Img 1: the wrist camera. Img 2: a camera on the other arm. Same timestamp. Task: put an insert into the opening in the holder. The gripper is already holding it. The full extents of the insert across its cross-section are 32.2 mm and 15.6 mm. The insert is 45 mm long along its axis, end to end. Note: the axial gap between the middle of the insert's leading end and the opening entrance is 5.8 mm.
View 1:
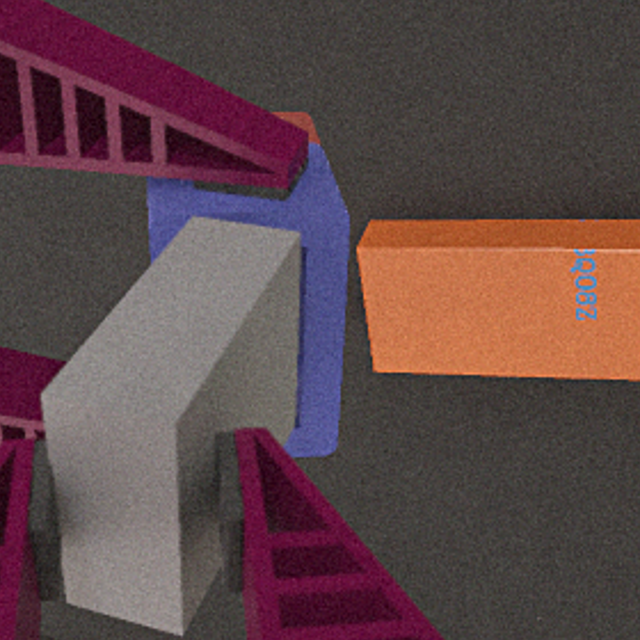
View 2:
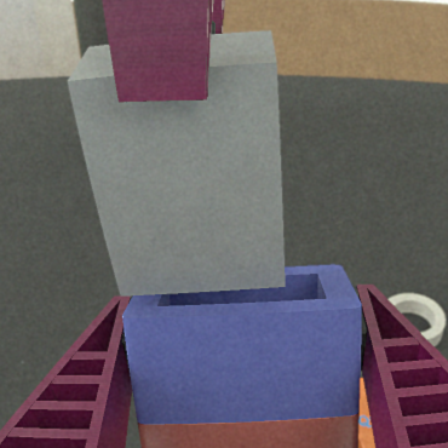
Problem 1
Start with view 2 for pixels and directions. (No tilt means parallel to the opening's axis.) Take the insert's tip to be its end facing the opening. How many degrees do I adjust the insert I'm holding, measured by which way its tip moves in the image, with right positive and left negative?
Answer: -2°

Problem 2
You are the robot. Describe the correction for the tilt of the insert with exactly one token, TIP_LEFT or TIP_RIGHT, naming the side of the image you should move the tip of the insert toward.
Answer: TIP_LEFT

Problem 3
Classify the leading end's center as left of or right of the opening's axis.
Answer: Left

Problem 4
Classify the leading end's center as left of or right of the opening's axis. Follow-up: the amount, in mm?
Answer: Left, 8 mm

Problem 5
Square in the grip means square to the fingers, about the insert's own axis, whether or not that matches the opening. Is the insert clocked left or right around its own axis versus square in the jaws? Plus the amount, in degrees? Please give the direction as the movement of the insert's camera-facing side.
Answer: 0°

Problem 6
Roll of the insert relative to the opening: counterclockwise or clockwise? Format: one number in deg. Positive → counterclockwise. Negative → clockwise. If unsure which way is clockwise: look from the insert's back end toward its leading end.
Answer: 0

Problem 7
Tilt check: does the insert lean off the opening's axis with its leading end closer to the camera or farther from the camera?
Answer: Farther

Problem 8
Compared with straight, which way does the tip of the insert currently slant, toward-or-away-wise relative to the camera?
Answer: Away from the camera

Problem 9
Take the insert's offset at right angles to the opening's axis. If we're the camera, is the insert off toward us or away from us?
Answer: toward us

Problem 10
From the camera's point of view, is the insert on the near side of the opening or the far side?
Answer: The near side.
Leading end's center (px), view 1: (246, 324)
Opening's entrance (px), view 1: (250, 344)
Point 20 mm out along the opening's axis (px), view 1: (263, 426)
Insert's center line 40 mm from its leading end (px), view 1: (134, 495)
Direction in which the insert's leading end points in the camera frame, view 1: [0.41, -0.50, 0.76]
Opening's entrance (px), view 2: (242, 289)
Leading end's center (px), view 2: (203, 265)
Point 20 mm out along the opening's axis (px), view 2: (236, 193)
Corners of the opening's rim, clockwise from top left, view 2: (168, 280), (317, 273), (326, 298), (156, 306)
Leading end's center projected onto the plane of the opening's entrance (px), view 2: (205, 292)
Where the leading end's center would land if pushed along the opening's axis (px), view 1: (242, 302)
